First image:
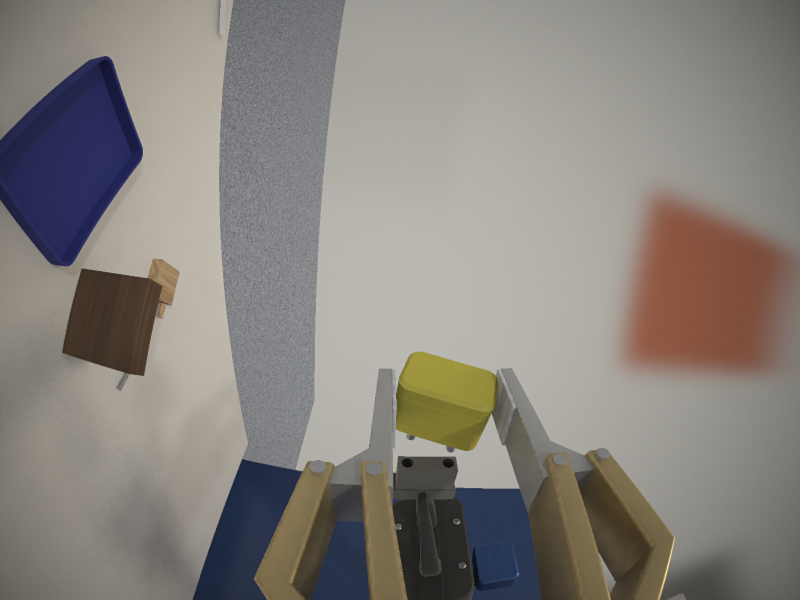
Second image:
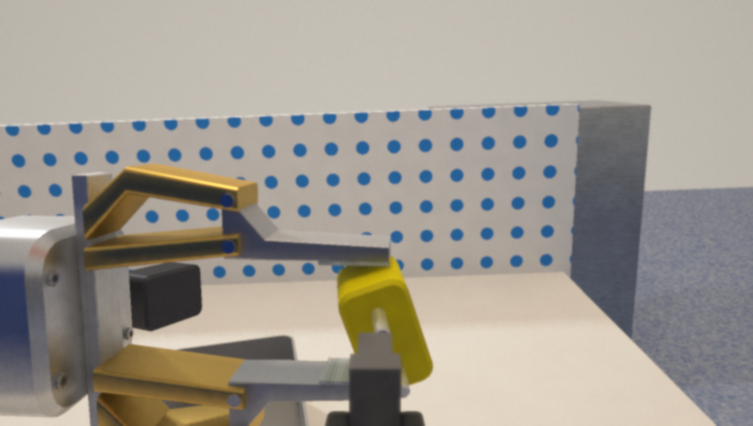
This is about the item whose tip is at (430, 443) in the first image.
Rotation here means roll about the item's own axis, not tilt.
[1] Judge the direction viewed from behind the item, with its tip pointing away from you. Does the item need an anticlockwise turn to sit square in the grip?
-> yes

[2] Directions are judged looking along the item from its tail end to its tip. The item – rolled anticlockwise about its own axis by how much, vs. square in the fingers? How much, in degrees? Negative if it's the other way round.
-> -19
